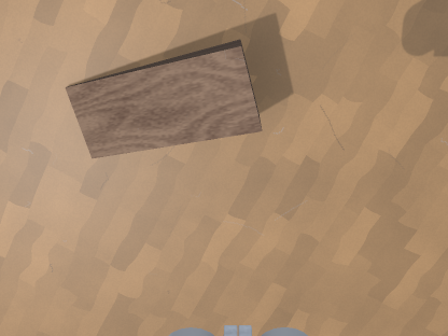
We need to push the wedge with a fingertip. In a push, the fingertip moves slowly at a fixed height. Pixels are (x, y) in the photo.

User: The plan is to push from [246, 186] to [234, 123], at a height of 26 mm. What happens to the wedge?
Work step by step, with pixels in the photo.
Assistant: In the photo, it goes mostly up.
The center of mass is at [185, 98]. Projected to the push's height, it's at [182, 105].
The push's line passes right of the center of mass.
Pushing up, right of the center of mass, turns it counterclockwise.
Answer: It slides, and turns counterclockwise by about 15° (seen from above).
